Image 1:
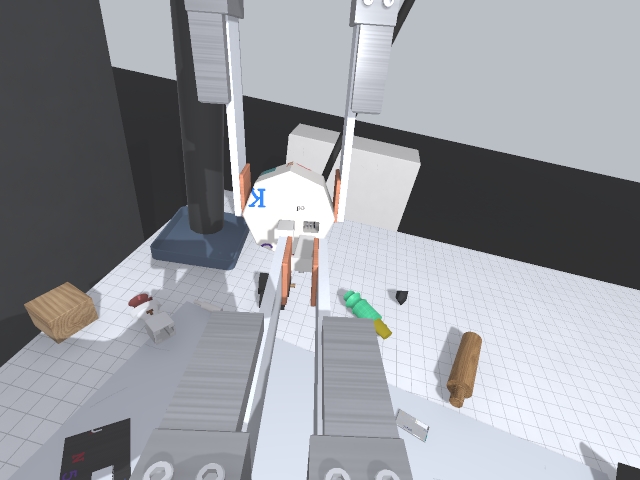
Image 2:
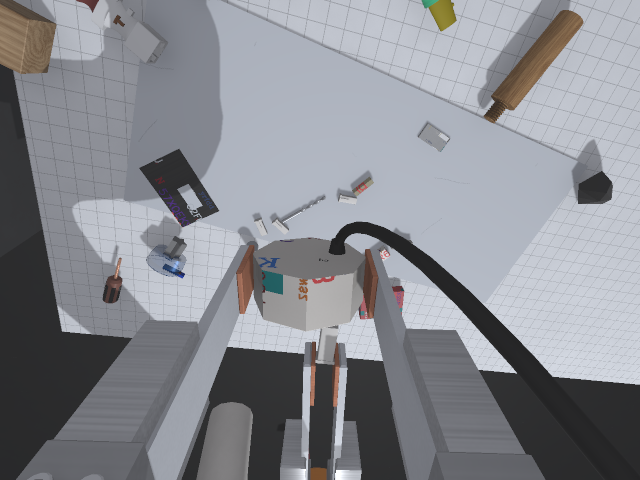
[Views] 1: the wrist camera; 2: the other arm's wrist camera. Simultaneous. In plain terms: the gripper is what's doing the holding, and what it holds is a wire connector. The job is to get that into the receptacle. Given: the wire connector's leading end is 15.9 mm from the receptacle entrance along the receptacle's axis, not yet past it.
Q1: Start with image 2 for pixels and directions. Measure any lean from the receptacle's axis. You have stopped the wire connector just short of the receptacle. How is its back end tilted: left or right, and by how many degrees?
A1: Left, 5°

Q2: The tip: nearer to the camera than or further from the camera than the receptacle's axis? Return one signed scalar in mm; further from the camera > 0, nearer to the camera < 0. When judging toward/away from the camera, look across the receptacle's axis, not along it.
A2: 1

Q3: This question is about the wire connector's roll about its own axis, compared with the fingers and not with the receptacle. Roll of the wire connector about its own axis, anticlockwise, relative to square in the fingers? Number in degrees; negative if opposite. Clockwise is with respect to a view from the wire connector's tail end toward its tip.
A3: 0

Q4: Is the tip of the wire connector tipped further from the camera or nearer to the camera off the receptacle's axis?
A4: Nearer

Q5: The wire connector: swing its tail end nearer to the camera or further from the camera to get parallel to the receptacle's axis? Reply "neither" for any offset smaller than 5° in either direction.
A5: neither
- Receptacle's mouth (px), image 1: [311, 227]
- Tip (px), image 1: [307, 240]
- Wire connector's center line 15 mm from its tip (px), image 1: [303, 255]
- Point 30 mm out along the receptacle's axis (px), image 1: [309, 252]
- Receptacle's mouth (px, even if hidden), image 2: [334, 296]
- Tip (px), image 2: [330, 323]
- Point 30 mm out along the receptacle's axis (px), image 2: [331, 348]
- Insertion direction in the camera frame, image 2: [0.03, -0.95, -0.32]
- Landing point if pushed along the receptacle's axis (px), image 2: [331, 295]
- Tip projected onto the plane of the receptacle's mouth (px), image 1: [308, 228]

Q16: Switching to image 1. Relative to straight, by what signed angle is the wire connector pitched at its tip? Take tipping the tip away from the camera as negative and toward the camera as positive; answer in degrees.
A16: +4°

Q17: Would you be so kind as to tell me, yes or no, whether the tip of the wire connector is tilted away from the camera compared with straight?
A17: No

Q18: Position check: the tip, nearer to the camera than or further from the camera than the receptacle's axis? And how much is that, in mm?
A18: 1 mm further
